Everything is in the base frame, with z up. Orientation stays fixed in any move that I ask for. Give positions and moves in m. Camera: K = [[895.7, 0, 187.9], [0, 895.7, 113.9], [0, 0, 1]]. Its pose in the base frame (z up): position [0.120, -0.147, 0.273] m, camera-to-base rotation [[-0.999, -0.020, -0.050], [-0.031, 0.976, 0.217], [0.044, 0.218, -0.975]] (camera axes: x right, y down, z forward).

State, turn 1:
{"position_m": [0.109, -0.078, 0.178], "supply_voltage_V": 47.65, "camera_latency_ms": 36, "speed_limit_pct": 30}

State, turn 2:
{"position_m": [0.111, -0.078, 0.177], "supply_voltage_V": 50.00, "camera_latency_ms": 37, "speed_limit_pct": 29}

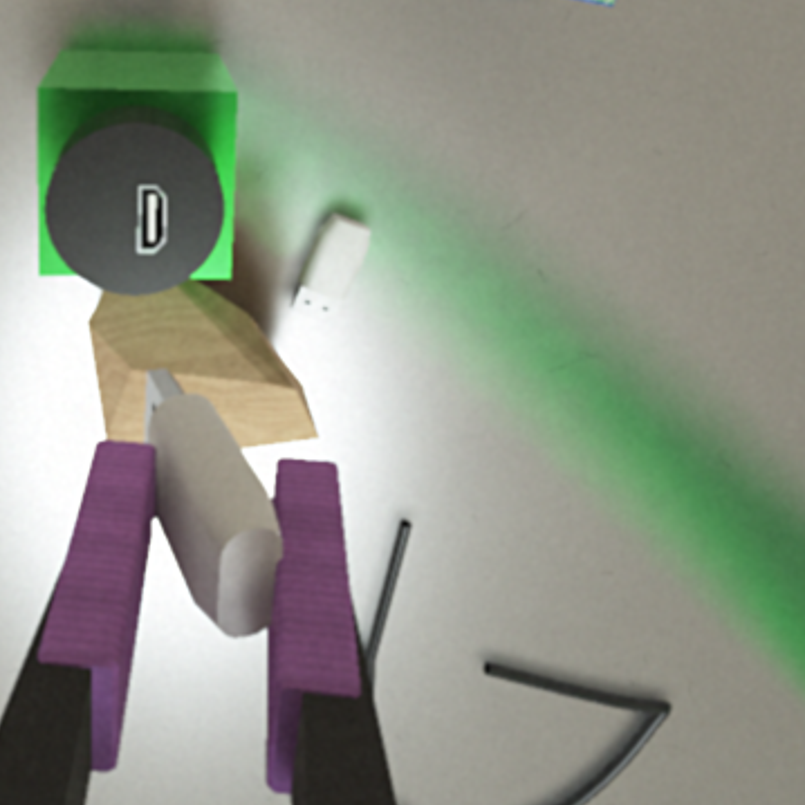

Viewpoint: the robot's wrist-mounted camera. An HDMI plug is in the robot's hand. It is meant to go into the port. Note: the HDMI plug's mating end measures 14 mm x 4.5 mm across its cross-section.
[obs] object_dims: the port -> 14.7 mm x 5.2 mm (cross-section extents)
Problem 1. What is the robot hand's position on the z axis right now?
0.177
